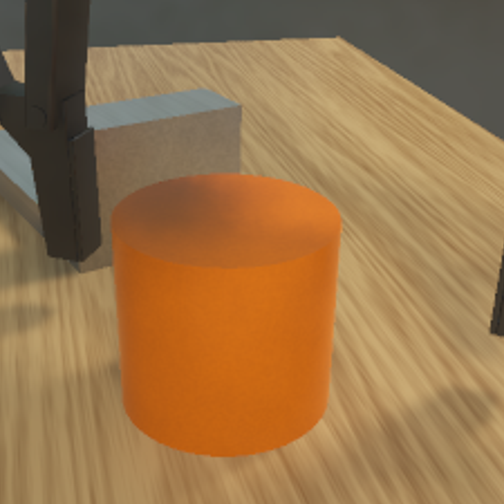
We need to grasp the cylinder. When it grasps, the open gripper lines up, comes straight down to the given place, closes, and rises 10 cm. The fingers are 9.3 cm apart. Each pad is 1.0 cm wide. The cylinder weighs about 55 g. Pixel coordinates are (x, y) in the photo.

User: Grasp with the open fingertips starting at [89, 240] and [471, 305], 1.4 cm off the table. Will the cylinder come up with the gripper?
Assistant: No.
